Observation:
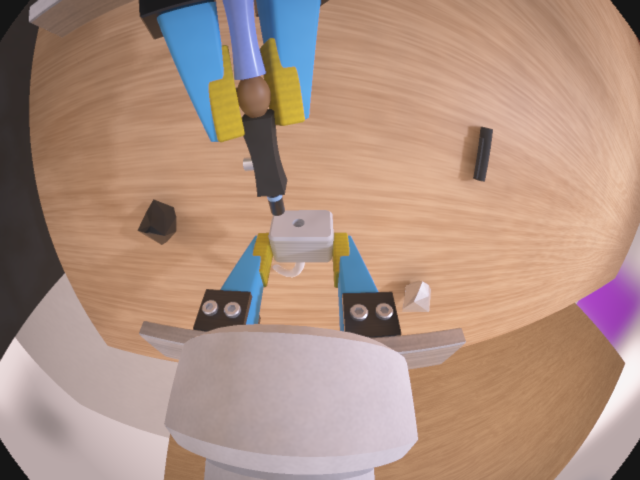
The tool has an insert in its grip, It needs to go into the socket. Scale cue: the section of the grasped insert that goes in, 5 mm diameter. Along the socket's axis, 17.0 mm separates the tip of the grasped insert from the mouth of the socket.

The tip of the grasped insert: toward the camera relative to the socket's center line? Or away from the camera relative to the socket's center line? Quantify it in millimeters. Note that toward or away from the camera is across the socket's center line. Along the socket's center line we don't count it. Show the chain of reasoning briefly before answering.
Tip at (278, 211), socket at (298, 222)
Gap along the axis ≈ 17.0 mm
Pushed straight in, it lands at (283, 243)
Its miss has a component of 18.3 px toward the camera
Scale that way ≈ 1.75 px/mm
Offset = 18.3 / 1.75 = 10.5 mm
So: toward, 10.5 mm
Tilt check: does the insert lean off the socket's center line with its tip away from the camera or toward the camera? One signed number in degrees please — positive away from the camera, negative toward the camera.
1
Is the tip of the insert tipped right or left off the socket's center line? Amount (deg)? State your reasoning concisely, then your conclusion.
Tip at (278, 211)
50 mm back along its center line: (247, 59)
If it were straight, that would be at (258, 57)
The difference has a component of 11.5 px left
At about 4.22 px/mm, that's 11.5 / 4.22 = 2.7 mm
Its back end leans asin(2.7 / 50) = 3° that way, so its tip points right
So: right, 3 degrees
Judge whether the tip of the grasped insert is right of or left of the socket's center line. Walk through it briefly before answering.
Tip at (278, 211), socket at (298, 222)
Gap along the axis ≈ 17.0 mm
Pushed straight in, it lands at (283, 243)
Its miss has a component of 17.4 px left
Scale that way ≈ 2.41 px/mm
Offset = 17.4 / 2.41 = 7.2 mm
So: left
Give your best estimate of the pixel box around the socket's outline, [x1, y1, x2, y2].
[292, 218, 304, 227]
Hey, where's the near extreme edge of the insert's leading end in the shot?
(278, 216)
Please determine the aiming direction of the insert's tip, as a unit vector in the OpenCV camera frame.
[0.05, 0.64, 0.76]
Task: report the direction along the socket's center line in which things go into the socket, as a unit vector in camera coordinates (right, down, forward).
[0.00, 0.66, 0.75]
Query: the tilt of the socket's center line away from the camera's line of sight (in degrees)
46 degrees
